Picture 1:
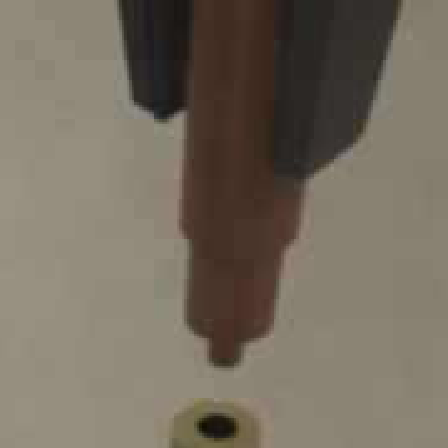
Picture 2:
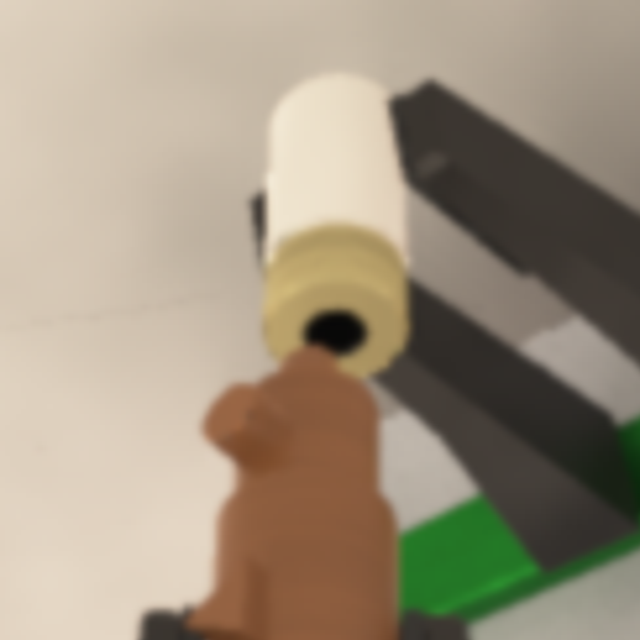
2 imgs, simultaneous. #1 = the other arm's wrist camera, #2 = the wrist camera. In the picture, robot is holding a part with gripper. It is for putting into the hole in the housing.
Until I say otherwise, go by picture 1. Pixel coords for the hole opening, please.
[217, 426]
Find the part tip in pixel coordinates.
[224, 358]
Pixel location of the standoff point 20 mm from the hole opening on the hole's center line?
[235, 254]
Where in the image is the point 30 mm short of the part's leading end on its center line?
[258, 37]
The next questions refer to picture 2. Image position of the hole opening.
[334, 333]
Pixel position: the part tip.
[308, 367]
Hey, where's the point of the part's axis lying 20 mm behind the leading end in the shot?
[304, 596]
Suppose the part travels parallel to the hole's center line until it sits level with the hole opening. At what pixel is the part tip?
[310, 302]
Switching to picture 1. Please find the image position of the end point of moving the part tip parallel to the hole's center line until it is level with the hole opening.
[219, 407]
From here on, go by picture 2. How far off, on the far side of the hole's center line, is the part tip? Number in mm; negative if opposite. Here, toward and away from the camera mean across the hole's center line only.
-3
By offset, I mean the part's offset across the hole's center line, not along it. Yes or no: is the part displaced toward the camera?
Yes
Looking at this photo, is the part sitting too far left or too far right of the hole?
It's sitting too far left.
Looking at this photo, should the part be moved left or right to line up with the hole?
It should be moved right.
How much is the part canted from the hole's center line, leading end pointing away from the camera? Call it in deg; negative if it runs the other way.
0
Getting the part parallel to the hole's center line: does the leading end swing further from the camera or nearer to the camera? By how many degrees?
0°
